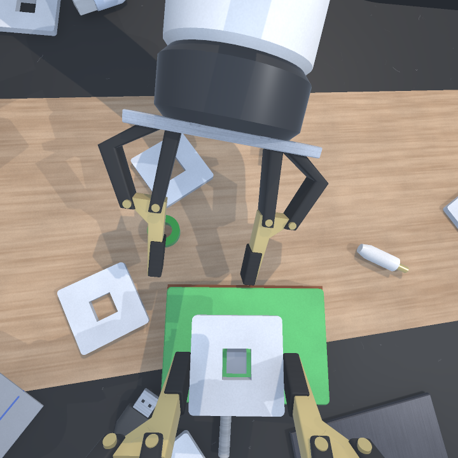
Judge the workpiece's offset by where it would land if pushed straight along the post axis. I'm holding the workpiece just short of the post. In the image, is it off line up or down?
up
